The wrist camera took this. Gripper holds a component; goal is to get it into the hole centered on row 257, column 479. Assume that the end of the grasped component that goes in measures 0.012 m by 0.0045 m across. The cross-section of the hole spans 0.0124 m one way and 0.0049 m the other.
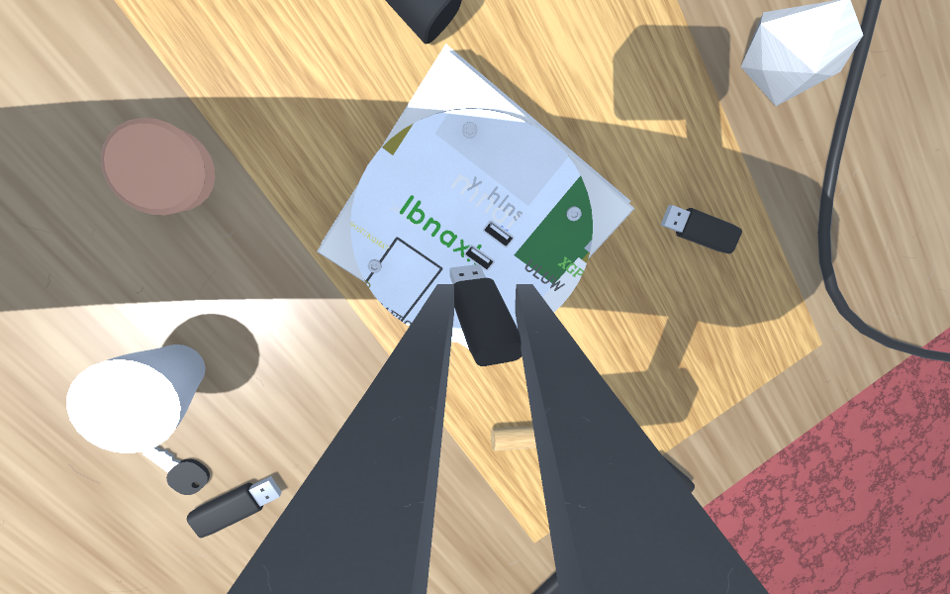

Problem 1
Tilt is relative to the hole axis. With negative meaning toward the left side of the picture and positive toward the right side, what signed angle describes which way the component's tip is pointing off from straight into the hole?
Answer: -15°
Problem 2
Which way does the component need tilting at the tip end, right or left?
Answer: Right
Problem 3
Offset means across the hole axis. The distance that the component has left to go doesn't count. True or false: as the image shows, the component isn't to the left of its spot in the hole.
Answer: False
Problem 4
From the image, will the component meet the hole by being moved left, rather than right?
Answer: No
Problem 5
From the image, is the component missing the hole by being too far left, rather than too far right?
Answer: Yes
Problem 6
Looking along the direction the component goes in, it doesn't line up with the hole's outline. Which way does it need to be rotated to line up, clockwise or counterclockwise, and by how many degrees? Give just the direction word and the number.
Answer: clockwise 37
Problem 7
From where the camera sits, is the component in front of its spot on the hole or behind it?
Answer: in front
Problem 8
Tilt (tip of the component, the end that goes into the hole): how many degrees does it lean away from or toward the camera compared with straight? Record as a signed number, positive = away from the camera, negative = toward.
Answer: -13°
